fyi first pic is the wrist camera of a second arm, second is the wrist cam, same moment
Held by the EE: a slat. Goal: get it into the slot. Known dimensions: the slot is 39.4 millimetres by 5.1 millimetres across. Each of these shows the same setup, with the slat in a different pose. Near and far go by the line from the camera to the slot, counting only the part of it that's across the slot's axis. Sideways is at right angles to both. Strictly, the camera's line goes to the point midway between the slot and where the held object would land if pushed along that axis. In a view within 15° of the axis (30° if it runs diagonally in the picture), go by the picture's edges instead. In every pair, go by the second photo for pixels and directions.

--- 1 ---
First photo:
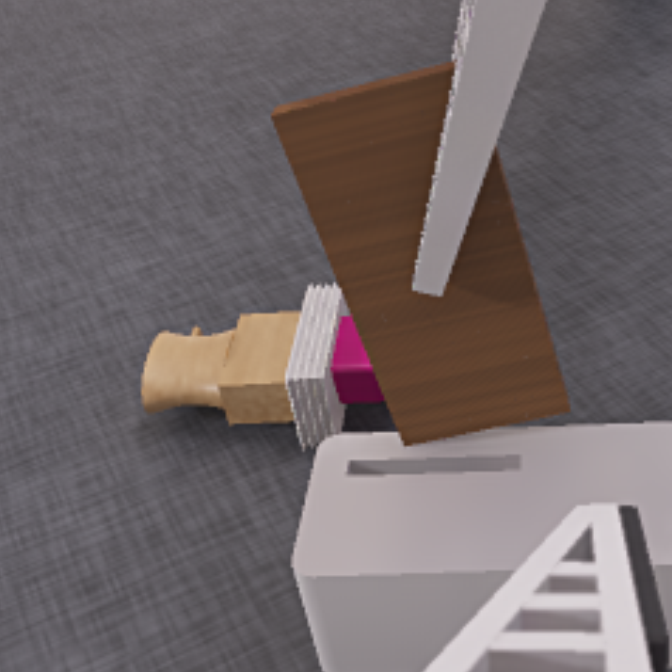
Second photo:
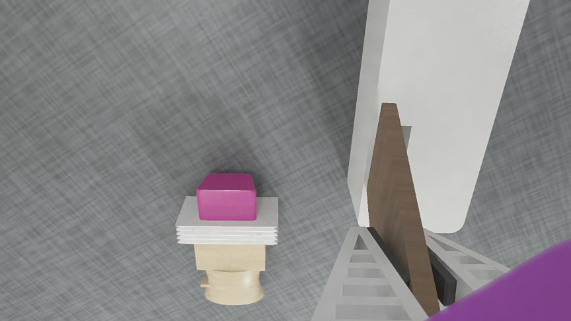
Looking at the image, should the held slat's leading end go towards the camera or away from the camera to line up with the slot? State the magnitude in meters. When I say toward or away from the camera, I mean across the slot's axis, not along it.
away, 0.0147 m
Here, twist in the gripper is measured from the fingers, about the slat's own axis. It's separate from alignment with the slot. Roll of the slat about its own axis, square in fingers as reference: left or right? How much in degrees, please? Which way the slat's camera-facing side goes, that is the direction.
left, 1 degree
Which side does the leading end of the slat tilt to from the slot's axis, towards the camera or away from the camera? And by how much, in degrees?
towards, 8 degrees

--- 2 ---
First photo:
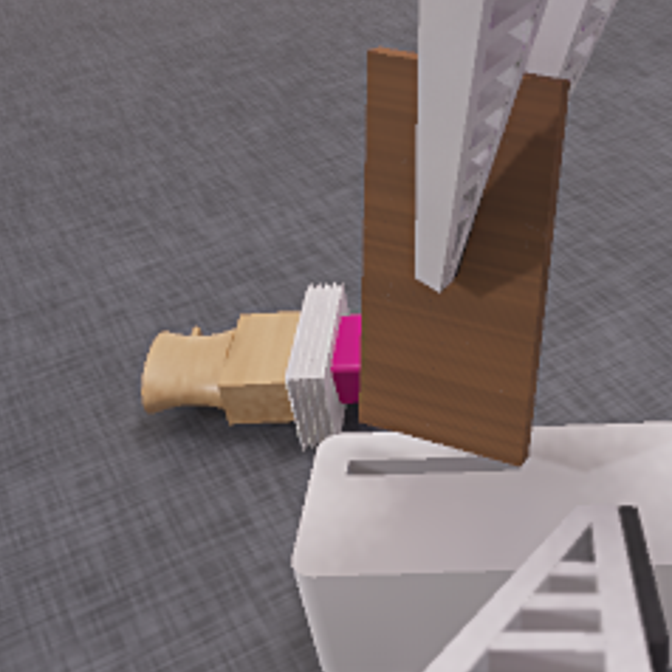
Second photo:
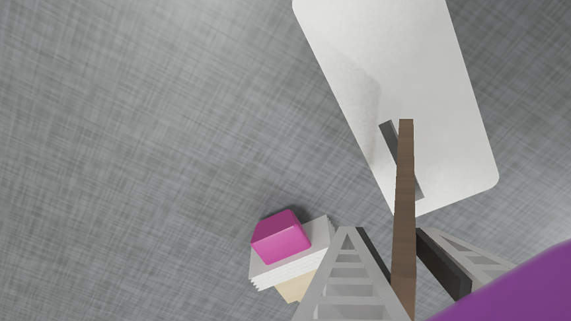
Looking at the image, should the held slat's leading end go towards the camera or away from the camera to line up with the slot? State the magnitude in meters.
away, 0.0026 m
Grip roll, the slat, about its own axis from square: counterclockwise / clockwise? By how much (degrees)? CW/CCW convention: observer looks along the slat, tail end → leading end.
counterclockwise, 7 degrees
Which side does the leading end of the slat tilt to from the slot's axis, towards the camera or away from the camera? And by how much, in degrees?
away, 9 degrees

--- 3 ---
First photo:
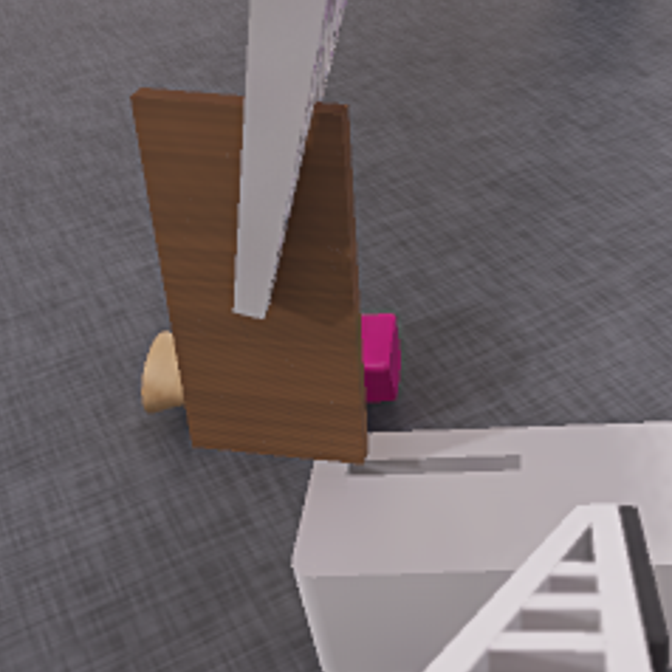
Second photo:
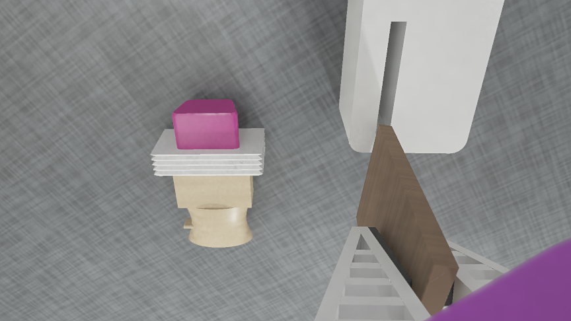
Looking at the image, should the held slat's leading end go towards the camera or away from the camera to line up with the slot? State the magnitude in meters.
towards, 0.0288 m
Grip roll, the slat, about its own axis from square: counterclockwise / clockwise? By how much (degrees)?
clockwise, 7 degrees
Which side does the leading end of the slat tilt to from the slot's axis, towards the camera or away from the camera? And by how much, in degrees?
away, 7 degrees

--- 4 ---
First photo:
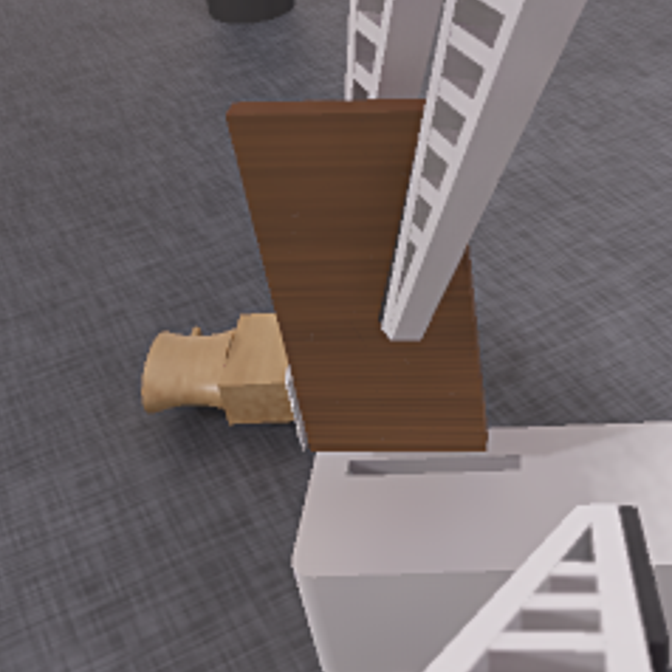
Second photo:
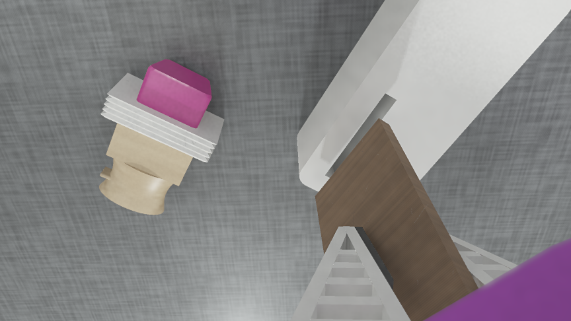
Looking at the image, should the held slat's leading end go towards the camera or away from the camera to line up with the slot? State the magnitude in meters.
towards, 0.0044 m
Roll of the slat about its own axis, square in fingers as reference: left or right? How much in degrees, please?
right, 32 degrees
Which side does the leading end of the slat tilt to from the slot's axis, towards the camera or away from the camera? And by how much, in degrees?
towards, 1 degree
